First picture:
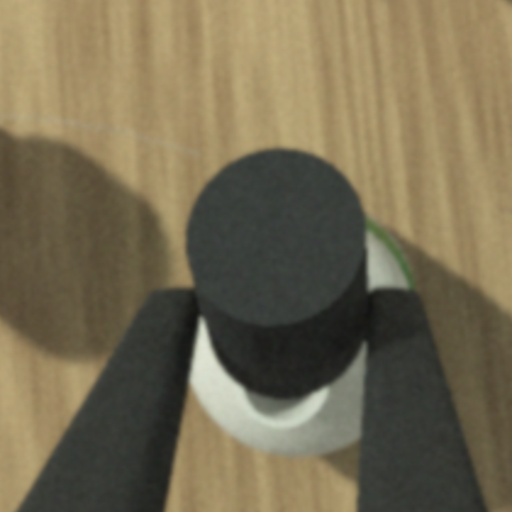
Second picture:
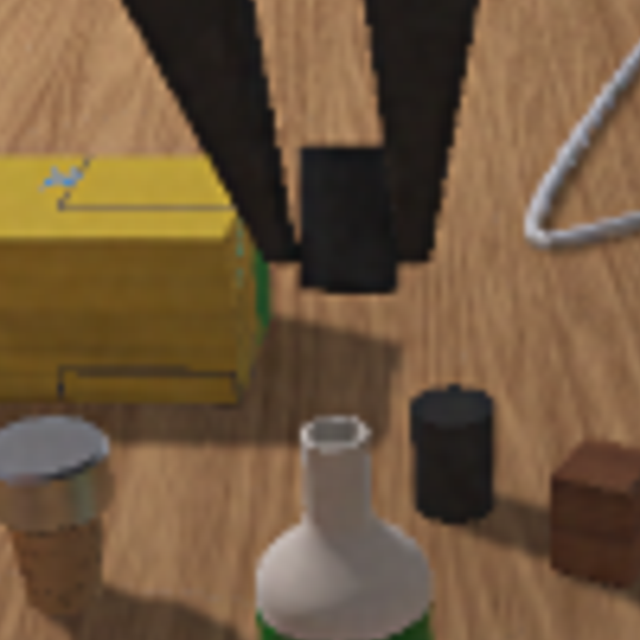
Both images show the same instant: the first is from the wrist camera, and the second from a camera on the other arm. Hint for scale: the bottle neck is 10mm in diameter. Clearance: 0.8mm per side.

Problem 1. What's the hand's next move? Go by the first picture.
Tilt the held cap's tail end 28° toward the bottom of the picture, pivoting on its leading end. Shift the held cap 0.002 m to the left and 0.009 m toward the bottom of the picture. Then guide it straight on.

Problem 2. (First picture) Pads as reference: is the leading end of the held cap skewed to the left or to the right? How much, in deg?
0°

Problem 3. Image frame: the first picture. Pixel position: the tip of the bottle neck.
(282, 378)

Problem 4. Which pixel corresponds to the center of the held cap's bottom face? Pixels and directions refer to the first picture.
(288, 315)

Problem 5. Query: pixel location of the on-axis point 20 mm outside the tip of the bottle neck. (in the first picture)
(265, 423)

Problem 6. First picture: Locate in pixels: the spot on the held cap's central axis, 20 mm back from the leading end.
(276, 234)

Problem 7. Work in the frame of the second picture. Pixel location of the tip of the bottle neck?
(334, 432)

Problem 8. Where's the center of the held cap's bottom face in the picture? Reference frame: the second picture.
(348, 290)

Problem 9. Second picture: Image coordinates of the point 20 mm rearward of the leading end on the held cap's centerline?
(350, 151)

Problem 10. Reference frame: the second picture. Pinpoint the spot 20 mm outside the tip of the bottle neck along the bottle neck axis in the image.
(327, 307)

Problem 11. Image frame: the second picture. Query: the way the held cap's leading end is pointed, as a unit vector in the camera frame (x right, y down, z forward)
[-0.02, 1.00, 0.08]

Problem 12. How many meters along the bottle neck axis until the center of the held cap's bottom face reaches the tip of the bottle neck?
0.019 m

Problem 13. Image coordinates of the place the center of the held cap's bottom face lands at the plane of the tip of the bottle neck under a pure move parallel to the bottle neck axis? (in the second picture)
(353, 404)

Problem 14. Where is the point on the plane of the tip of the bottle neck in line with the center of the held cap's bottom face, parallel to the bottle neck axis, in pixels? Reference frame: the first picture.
(301, 285)

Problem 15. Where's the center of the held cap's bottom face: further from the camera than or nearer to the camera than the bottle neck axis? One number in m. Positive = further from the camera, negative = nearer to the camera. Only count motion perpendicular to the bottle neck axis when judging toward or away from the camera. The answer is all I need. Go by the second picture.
0.009

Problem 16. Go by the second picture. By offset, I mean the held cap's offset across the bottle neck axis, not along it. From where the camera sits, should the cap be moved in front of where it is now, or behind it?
in front

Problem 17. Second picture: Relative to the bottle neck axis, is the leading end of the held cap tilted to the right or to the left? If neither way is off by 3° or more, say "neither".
Left

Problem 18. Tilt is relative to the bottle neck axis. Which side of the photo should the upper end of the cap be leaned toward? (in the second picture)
The left.
